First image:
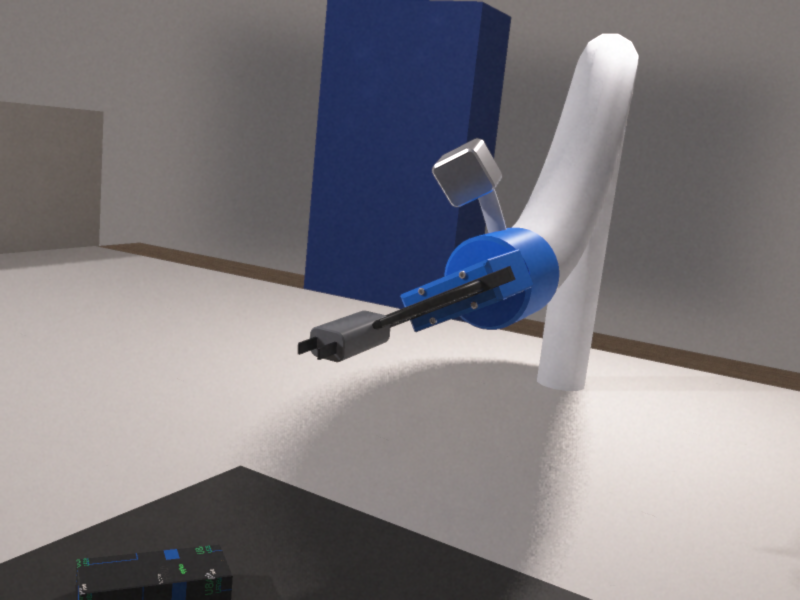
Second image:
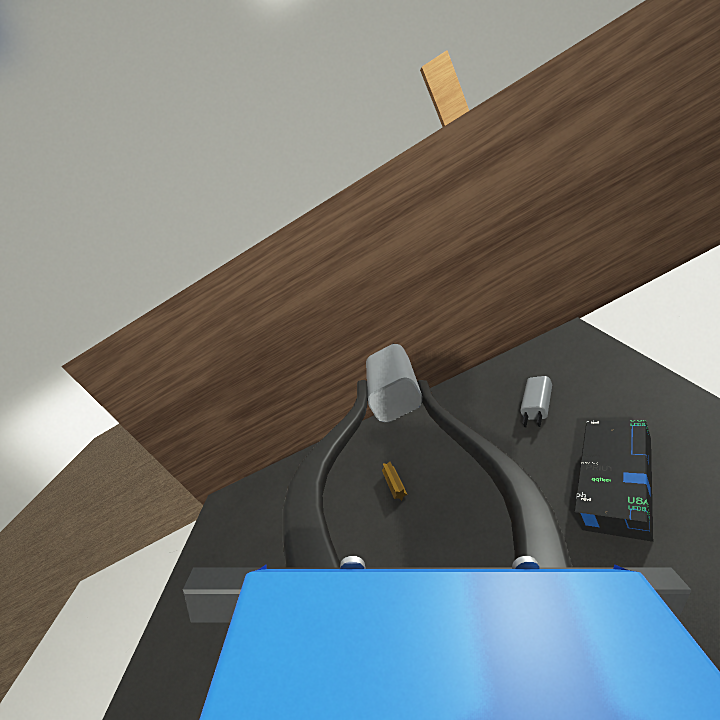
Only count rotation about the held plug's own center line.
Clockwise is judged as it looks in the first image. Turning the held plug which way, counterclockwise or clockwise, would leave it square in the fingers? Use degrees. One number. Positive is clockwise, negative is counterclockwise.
-29.5
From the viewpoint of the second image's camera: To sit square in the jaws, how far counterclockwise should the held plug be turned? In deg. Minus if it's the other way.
-29.5
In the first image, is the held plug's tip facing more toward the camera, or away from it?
toward
